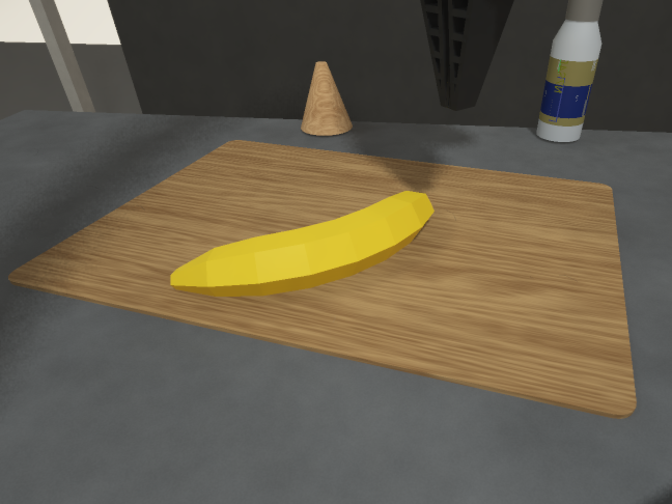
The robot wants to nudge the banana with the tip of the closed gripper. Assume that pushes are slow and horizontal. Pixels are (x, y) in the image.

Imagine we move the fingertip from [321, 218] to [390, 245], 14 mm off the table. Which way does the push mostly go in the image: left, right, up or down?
right

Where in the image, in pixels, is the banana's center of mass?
[335, 243]

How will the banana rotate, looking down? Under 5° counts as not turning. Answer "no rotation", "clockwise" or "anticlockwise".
clockwise
